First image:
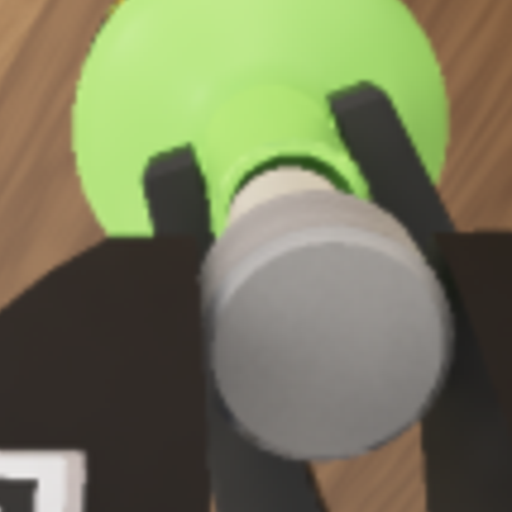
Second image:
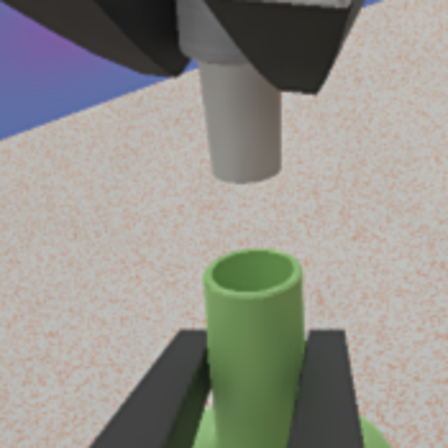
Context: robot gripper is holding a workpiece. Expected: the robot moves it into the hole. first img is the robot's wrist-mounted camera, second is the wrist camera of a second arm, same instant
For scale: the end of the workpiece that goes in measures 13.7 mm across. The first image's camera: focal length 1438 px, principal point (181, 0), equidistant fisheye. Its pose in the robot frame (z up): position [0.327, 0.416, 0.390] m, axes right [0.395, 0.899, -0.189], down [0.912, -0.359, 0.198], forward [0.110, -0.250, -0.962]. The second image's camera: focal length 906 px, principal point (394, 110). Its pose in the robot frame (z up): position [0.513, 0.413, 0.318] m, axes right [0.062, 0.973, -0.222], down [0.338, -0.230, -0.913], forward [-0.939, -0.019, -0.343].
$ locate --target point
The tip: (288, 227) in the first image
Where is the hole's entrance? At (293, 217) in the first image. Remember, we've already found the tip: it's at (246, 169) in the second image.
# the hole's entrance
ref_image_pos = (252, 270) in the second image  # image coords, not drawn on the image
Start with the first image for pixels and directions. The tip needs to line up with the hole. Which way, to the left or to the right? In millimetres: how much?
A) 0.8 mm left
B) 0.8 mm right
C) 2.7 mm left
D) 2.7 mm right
B
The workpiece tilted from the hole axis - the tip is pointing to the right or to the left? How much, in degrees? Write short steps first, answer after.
Tip at (288, 227)
30 mm back along its center line: (322, 332)
If it were straight, that would be at (322, 331)
The difference has a component of 0.3 px to the left
At about 13.05 px/mm, that's 0.3 / 13.05 = 0.0 mm
Its rear end leans asin(0.0 / 30) = 0° that way
=> 0°
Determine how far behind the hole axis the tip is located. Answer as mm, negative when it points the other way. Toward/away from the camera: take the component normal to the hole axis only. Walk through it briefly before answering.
The first image: tip at (288, 227), hole at (293, 217)
The second image: tip at (246, 169), hole at (252, 270)
Let g be the gap along the axis, d the offset away from the first image's camera, and s the offset to the right in the first image
s ≈ -0.8 mm
In the first image it looks 0.8 mm out along the axis: 0.28 g + 0.96 d + 0.01 s = 0.8
In the second image it looks 17.4 mm out along the axis: 0.87 g - 0.48 d - 0.09 s = 17.4
Solving: g = 17.6 mm, d = -4.3 mm
=> -4.3
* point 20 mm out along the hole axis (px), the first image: (312, 270)
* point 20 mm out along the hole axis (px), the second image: (246, 166)
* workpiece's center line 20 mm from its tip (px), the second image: (239, 59)
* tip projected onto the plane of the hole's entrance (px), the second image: (252, 258)
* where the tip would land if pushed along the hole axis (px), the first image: (274, 184)
